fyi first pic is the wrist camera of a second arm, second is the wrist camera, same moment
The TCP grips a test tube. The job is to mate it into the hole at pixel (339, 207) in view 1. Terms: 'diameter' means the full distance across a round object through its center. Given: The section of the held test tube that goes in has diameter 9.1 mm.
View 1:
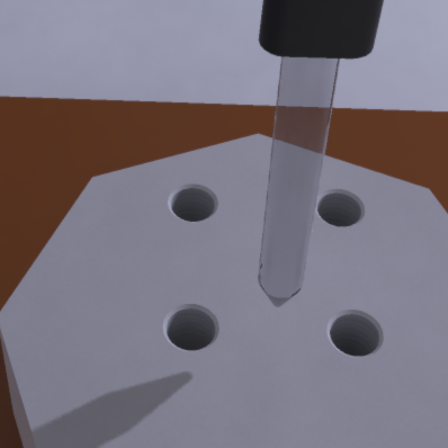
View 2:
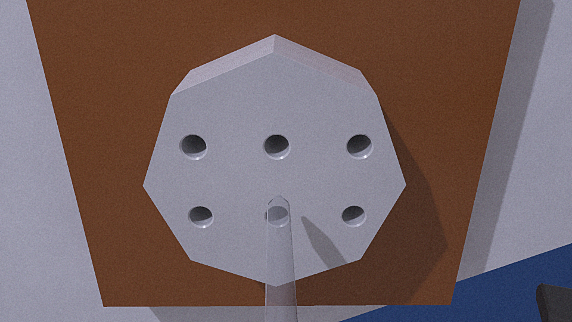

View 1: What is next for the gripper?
Shift the test tube 9.3 mm right and 38.3 mm to the far side. Then guide it straight in.
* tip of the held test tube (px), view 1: (277, 302)
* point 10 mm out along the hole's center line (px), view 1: (345, 179)
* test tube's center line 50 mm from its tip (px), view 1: (300, 132)
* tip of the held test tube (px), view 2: (278, 196)
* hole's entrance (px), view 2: (193, 147)
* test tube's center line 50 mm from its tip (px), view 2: (280, 282)
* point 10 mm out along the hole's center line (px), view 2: (188, 157)
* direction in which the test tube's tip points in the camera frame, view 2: [-0.03, -0.46, 0.89]
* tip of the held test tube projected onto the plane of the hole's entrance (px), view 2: (278, 183)
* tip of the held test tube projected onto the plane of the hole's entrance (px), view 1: (272, 332)
